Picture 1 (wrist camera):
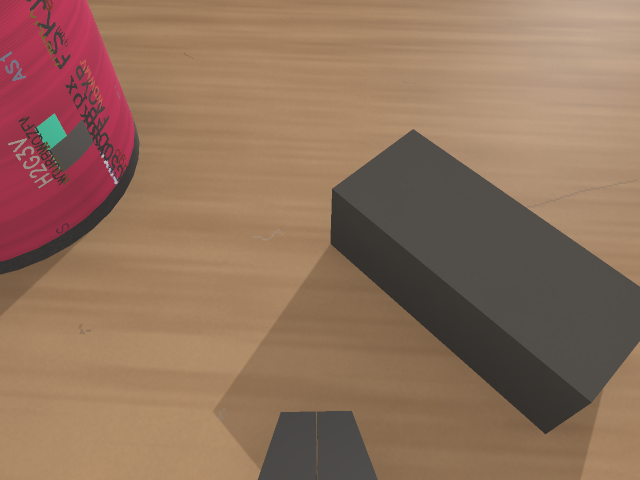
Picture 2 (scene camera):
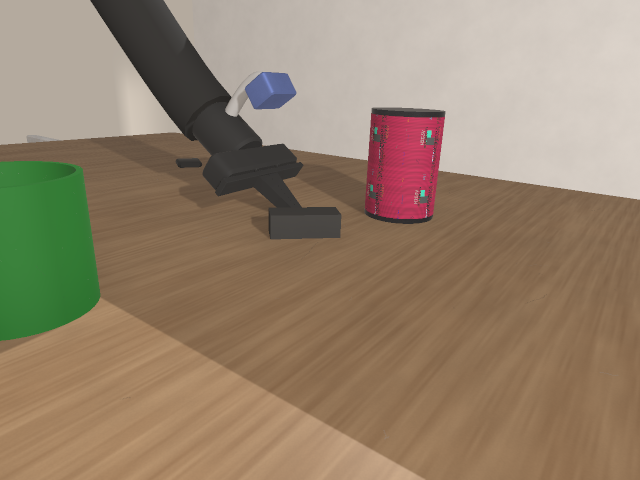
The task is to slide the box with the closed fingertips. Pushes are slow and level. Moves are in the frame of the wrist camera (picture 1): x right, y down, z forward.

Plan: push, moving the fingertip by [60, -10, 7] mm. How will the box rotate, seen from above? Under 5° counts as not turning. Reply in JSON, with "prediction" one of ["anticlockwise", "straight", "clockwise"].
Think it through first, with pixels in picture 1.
The push goes from [316, 433] to [608, 374].
In picture 1, it goes mostly right.
The center of mass is at [474, 270]. Projected to the push's height, it's at [467, 283].
The push's line passes below the center of mass.
Pushing right, below the center of mass, turns it counterclockwise.
Answer: {"prediction": "anticlockwise"}

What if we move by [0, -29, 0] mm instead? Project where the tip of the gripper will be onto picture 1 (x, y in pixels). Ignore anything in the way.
[316, 286]
